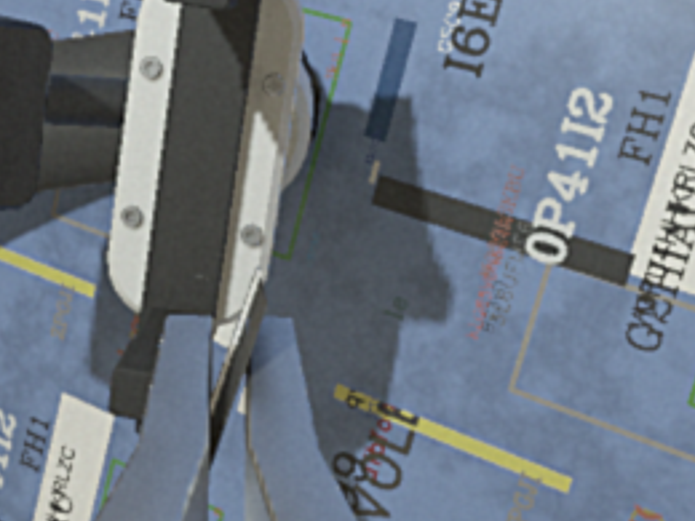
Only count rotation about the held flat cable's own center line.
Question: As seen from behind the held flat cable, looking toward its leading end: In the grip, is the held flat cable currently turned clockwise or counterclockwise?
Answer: Clockwise

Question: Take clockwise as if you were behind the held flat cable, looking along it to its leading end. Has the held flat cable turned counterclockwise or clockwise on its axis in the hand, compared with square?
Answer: Clockwise

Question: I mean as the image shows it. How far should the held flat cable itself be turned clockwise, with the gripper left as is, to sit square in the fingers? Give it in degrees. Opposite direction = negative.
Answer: -18

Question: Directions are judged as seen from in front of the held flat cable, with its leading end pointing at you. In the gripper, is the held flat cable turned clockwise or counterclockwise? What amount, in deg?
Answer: Counterclockwise, 18°
